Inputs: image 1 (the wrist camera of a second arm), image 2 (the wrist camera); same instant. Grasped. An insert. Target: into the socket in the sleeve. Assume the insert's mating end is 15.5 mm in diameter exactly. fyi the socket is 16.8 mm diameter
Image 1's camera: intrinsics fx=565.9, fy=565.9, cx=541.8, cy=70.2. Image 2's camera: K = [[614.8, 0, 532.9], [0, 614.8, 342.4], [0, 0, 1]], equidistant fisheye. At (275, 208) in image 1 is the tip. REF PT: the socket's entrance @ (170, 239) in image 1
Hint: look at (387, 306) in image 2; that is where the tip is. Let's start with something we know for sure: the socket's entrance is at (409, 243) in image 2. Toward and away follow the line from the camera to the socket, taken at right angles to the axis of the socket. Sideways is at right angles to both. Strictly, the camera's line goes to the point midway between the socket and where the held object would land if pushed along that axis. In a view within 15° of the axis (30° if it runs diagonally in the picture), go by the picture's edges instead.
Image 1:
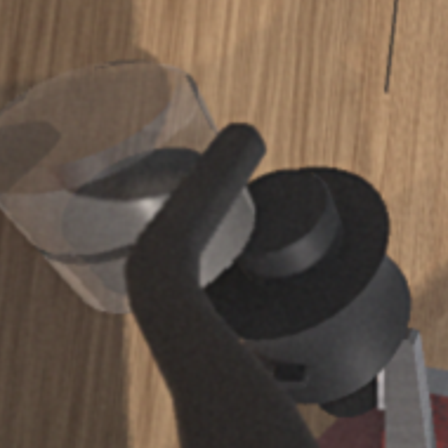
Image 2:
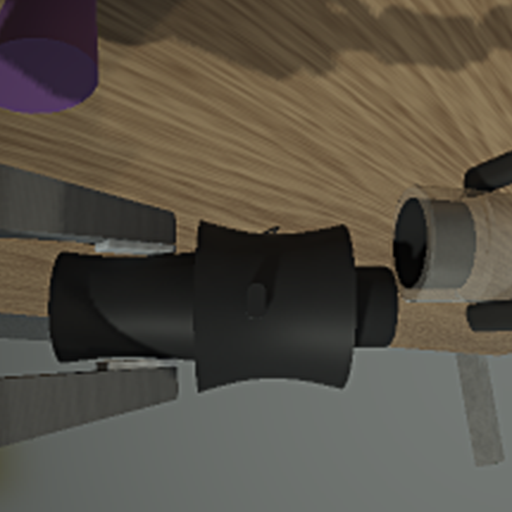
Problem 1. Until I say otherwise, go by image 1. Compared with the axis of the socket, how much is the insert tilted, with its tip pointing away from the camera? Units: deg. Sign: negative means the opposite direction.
-5
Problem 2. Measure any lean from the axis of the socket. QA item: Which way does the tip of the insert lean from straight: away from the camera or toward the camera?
The tip leans 5° toward the camera.
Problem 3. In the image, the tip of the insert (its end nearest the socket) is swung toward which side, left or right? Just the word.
left
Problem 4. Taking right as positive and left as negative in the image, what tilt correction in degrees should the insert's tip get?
2°
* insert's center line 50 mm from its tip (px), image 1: (345, 346)
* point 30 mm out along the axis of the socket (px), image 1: (241, 348)
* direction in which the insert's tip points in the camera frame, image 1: [0.02, -0.74, -0.67]
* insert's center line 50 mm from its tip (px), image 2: (122, 306)
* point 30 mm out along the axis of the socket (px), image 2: (244, 240)
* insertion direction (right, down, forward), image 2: [0.83, -0.04, 0.55]
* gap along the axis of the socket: 0.2 cm
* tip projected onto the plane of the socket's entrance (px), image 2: (396, 306)
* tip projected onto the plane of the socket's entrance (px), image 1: (271, 200)
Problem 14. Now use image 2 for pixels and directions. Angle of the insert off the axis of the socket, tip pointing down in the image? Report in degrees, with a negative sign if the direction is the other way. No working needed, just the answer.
+1
